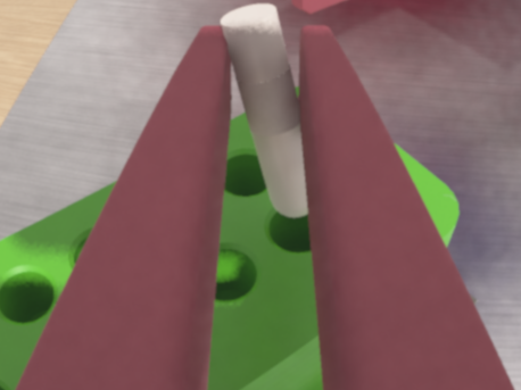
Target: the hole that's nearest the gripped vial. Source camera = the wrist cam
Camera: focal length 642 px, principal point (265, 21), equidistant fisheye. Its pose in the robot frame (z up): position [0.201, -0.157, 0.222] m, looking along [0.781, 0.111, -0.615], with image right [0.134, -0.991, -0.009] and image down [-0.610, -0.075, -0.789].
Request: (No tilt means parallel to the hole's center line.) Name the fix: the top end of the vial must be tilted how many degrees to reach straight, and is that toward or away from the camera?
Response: 16.5 degrees toward the camera
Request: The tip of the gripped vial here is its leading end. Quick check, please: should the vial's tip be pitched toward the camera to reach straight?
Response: No
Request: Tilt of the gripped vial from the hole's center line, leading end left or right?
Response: Right
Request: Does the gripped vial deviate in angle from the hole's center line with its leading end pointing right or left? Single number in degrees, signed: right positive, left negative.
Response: 13.9
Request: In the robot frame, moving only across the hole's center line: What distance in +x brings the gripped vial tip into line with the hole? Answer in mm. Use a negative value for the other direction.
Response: 1.9
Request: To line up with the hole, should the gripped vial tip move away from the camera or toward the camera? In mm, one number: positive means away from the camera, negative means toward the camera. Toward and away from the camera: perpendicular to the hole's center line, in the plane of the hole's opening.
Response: 1.9
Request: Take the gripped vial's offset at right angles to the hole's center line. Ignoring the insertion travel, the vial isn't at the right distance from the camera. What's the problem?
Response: It's too close to the camera.
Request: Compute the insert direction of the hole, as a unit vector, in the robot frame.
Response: [0.00, 0.00, -1.00]
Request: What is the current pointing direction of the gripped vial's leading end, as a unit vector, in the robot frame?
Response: [-0.26, -0.26, -0.93]
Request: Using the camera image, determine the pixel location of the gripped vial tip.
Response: (299, 211)
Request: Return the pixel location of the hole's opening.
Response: (298, 225)
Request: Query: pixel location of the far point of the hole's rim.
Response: (299, 202)
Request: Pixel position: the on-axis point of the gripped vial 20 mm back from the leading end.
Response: (273, 112)
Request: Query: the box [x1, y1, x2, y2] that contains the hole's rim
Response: [268, 202, 327, 250]
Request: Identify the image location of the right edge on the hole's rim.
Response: (327, 227)
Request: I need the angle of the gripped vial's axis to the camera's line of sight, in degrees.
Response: 52.9°
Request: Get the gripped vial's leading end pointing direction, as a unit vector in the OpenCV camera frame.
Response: [0.23, 0.91, 0.34]
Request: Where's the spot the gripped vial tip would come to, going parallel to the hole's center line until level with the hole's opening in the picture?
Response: (297, 234)
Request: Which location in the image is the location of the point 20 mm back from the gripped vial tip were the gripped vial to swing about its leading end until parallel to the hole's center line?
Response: (303, 133)
